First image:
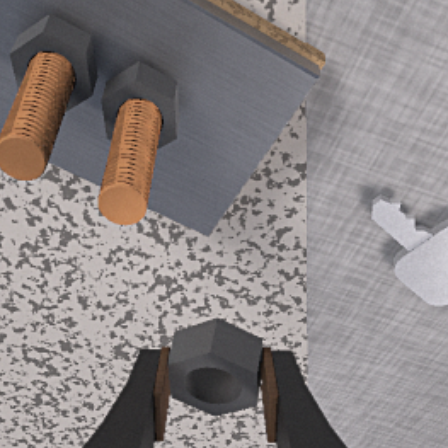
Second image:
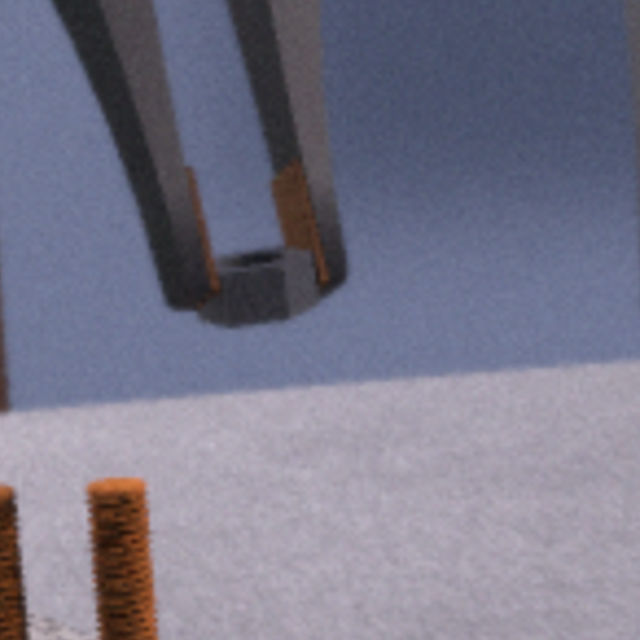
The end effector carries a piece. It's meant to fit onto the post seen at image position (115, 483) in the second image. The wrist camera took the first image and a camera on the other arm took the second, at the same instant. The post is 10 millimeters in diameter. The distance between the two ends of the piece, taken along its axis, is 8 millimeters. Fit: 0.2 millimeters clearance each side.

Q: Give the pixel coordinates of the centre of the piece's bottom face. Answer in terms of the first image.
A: (219, 350)

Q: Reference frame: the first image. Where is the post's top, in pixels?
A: (122, 206)

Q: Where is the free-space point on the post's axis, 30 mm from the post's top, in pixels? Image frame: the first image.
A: (99, 315)

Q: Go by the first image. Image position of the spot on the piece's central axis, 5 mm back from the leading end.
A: (215, 371)

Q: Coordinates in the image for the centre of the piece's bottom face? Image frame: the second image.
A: (259, 313)

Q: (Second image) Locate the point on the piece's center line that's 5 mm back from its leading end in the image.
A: (254, 282)

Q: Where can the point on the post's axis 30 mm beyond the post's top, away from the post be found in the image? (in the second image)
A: (101, 292)

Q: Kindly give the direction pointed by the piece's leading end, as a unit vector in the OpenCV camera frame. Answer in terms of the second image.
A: [0.13, 0.94, 0.32]

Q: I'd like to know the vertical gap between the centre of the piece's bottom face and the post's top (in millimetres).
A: 25

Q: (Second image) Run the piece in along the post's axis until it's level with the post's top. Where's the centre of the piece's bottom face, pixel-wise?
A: (269, 477)

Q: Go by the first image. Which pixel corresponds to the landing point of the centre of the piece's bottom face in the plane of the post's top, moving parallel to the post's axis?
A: (224, 260)

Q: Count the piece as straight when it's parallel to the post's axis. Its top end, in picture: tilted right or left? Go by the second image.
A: left

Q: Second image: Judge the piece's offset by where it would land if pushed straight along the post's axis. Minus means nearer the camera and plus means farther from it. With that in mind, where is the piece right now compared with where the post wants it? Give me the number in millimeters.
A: -3 mm

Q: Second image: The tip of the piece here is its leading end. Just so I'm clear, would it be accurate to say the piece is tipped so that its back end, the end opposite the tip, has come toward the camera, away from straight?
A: Yes

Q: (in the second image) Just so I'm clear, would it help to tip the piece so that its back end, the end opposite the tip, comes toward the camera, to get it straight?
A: No

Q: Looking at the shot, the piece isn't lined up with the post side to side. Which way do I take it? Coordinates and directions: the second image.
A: Left

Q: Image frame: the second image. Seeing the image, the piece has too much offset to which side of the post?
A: The right

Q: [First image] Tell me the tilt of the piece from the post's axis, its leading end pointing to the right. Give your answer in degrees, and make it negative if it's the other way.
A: +6

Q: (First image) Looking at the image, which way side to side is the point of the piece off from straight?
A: Right

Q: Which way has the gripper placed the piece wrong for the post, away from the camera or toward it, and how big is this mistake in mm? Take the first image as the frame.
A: Away from the camera, 10 mm.

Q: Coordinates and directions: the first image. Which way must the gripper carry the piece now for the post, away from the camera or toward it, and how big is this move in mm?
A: Toward the camera, 10 mm.
